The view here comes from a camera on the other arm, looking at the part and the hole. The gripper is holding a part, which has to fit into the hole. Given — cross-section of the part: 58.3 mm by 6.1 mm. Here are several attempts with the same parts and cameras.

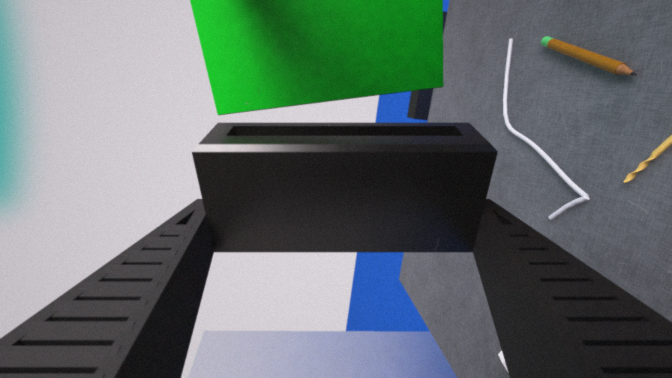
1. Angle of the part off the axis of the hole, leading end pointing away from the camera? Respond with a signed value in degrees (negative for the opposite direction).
-9
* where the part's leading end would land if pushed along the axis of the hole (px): [329, 122]

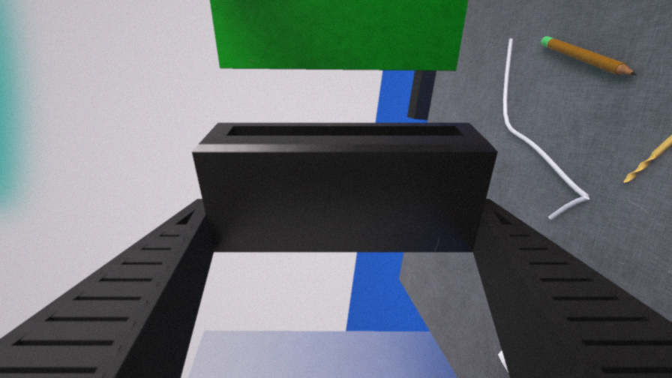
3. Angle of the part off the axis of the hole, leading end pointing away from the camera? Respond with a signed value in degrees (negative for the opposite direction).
-1
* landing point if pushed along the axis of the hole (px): [337, 122]

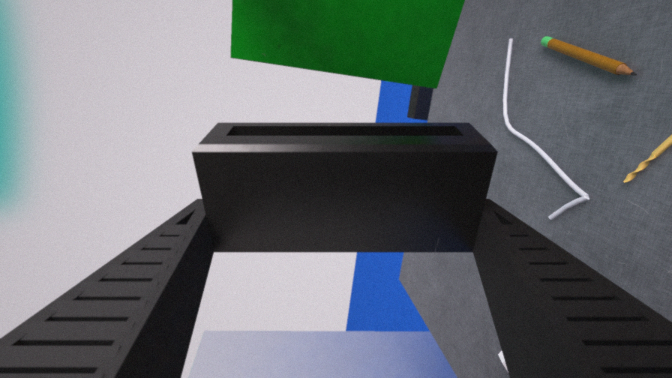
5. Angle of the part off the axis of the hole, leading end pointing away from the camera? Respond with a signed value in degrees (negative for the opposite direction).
-1
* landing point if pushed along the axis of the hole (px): [339, 112]

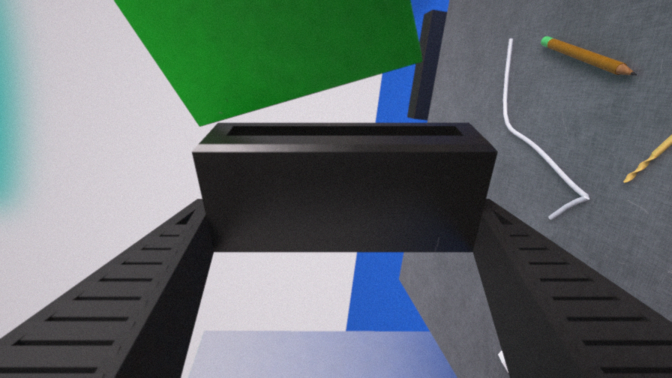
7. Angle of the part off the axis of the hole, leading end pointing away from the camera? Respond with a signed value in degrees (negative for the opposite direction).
8
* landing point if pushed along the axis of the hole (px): [302, 131]

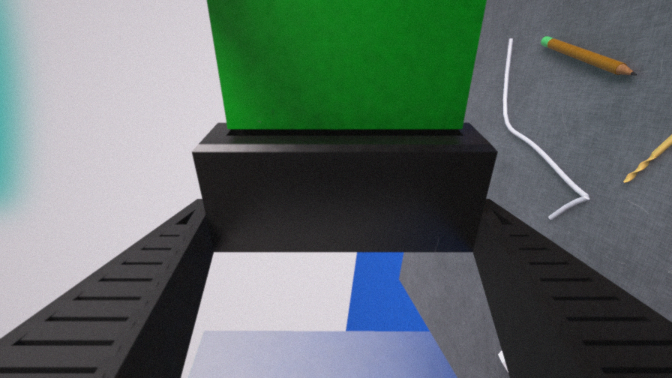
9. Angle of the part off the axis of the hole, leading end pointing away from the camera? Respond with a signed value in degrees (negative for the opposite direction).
0
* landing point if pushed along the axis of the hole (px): [344, 130]

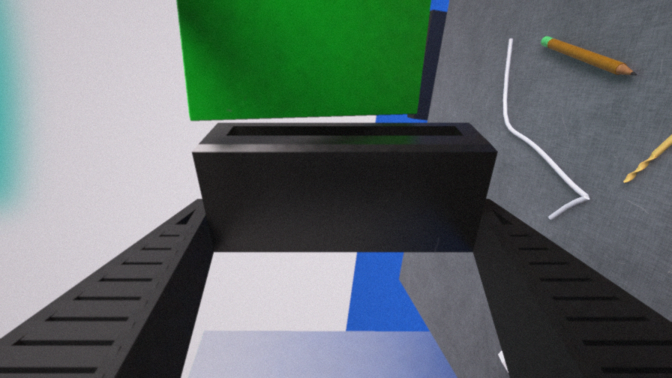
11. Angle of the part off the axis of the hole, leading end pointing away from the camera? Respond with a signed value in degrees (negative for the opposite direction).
-8
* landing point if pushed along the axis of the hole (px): [315, 130]

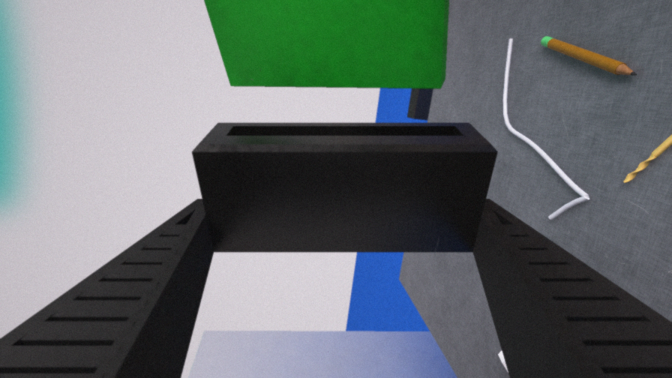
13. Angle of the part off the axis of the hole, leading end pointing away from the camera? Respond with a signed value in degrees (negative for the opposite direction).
5
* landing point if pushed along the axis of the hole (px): [327, 122]

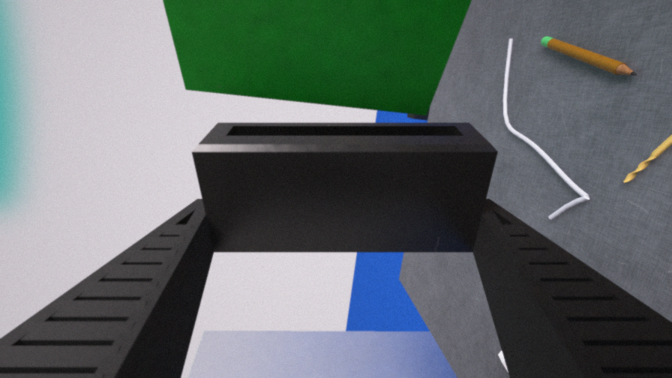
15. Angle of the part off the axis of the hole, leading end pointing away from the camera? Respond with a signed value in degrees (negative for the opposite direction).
21
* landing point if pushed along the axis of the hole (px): [311, 129]
